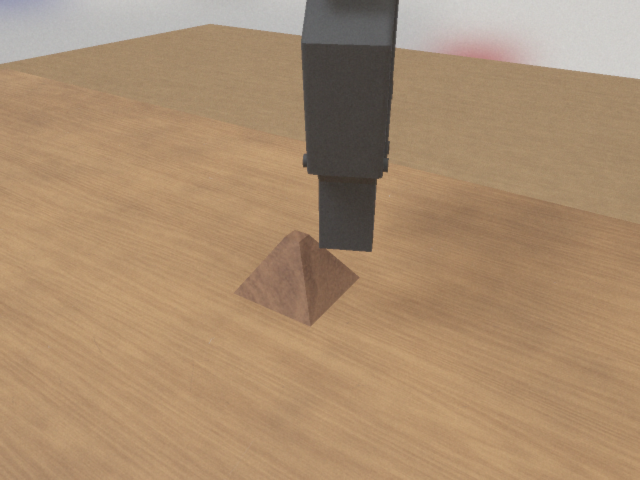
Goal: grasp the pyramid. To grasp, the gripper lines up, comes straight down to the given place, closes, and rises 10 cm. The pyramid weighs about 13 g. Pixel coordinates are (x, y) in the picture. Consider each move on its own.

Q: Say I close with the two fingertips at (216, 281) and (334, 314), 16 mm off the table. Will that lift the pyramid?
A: No

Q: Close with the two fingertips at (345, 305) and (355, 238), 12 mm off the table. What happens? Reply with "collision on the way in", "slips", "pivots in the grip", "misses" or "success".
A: slips
